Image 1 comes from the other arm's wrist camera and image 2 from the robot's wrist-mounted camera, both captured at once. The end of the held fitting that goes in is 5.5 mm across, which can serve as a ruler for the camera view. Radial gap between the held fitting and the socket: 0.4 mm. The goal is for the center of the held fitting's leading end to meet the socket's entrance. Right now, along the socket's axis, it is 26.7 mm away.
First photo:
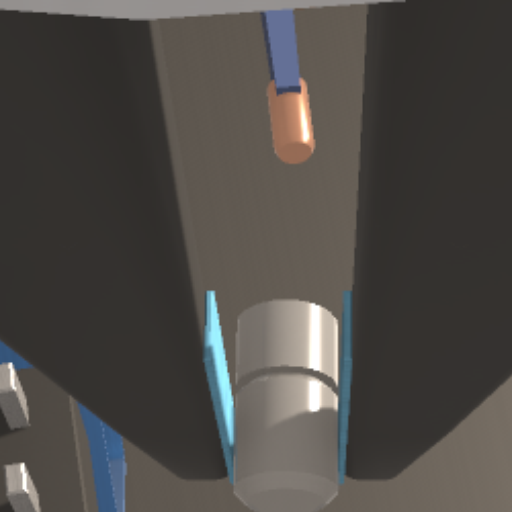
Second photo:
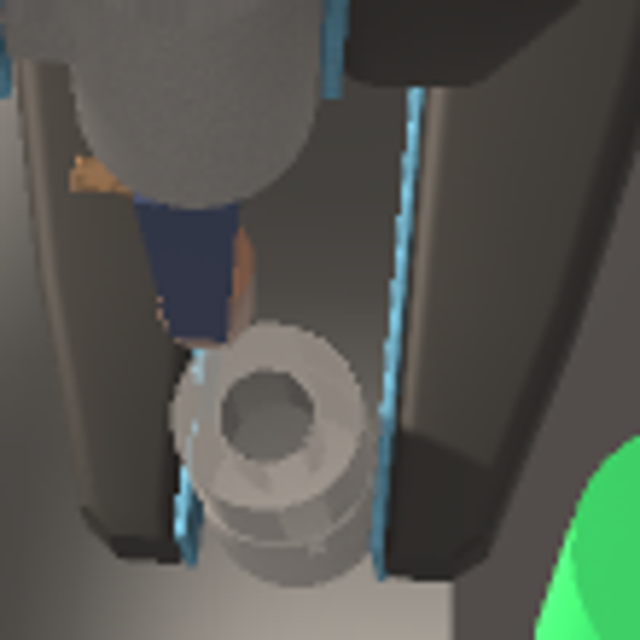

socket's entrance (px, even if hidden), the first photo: [287, 324]
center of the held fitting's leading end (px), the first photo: [295, 152]
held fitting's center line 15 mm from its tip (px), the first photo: [284, 66]
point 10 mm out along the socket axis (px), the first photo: [287, 256]
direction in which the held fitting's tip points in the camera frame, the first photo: [0.11, 0.91, -0.40]
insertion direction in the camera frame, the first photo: [0.00, 0.93, -0.36]
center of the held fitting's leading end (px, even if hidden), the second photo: [206, 308]
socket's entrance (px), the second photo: [267, 415]
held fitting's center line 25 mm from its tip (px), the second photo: [200, 190]
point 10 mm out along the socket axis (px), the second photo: [251, 372]
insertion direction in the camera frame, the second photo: [0.10, 0.33, 0.94]
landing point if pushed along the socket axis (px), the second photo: [253, 430]
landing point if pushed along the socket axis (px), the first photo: [293, 328]

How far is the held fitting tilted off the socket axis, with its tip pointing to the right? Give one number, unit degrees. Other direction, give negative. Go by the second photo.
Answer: -4.5

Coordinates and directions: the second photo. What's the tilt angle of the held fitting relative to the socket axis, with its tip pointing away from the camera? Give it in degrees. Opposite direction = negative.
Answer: 5.2

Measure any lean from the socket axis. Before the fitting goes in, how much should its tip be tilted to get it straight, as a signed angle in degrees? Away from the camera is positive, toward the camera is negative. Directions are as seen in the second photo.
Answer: -5.2°

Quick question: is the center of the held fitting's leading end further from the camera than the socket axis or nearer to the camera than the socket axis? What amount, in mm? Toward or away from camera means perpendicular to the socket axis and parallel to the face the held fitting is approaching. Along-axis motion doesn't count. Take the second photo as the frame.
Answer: nearer, 1 mm

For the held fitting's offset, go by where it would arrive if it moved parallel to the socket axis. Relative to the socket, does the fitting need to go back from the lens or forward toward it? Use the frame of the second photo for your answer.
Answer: Back from the lens, 1 mm.

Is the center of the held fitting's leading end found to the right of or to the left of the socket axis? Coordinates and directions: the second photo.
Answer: left

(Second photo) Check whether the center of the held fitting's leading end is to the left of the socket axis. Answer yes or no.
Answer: yes
